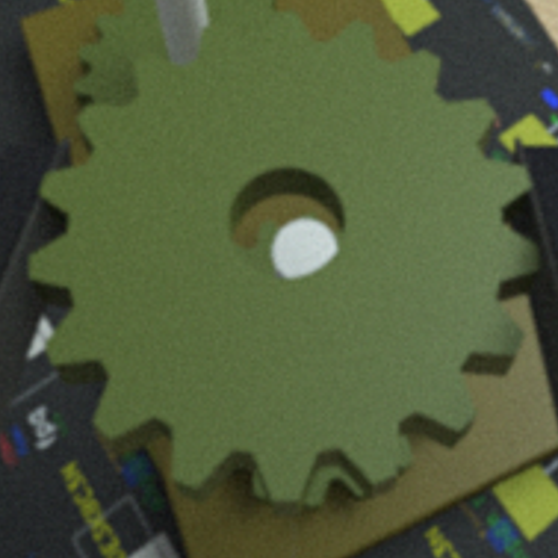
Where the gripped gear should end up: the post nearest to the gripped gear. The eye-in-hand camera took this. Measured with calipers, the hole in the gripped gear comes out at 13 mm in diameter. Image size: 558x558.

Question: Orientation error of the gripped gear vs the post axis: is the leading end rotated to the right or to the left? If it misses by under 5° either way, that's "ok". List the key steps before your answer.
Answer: Leading end at [287, 246]
10 mm back along its center line: [286, 209]
If it were straight, that would be at [284, 213]
The difference has a component of 2.2 px to the right
At about 9.16 px/mm, that's 2.2 / 9.16 = 0.2 mm
Its rear end leans asin(0.2 / 10) = 1° that way, so its leading end points to the left
Answer: ok
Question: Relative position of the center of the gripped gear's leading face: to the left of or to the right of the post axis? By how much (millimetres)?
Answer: left, 2.2 mm
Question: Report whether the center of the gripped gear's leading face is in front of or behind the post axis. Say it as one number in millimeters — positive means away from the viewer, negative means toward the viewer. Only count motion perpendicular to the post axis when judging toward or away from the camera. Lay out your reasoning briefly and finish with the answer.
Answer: Leading end at [287, 246], post at [304, 250]
Gap along the axis ≈ 44.8 mm
Pushed straight on, it lands at [299, 355]
Its miss has a component of 103.6 px toward the viewer
Scale that way ≈ 6.47 px/mm
Offset = 103.6 / 6.47 = 16.0 mm
Answer: -16.0
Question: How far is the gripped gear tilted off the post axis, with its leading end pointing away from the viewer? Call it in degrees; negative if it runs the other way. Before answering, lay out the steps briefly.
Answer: Leading end at [287, 246]
10 mm back along its center line: [286, 209]
If it were straight, that would be at [284, 213]
The difference has a component of 3.0 px away from the viewer
At about 8.71 px/mm, that's 3.0 / 8.71 = 0.3 mm
Its rear end leans asin(0.3 / 10) = 2° that way, so its leading end points toward the viewer
Answer: -2
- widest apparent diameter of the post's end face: 63 px
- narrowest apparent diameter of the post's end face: 61 px
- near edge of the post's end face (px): [307, 281]
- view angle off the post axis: 20°
